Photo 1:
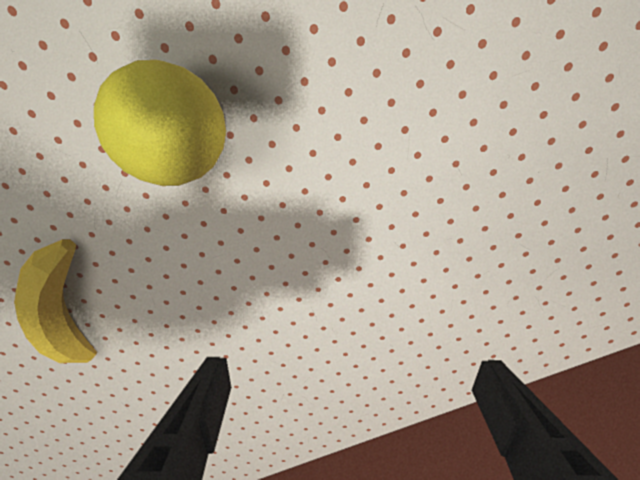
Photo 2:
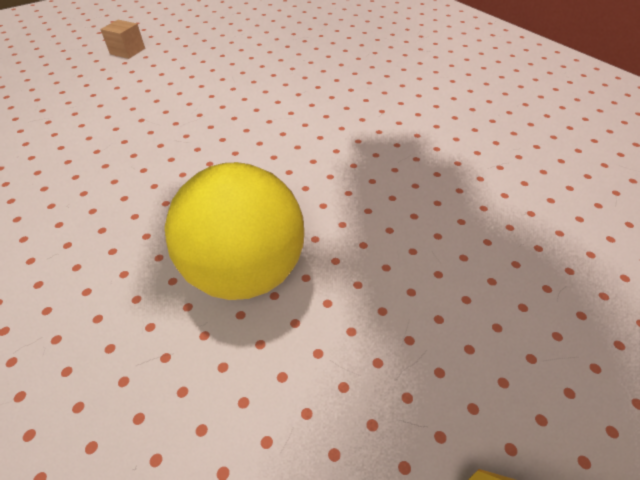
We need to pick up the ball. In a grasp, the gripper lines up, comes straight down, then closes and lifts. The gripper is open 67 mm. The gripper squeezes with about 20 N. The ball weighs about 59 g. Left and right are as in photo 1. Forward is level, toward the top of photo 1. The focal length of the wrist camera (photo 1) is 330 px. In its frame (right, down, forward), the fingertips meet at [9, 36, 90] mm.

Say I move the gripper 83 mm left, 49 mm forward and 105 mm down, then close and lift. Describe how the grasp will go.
It's held firmly, and lifts cleanly.
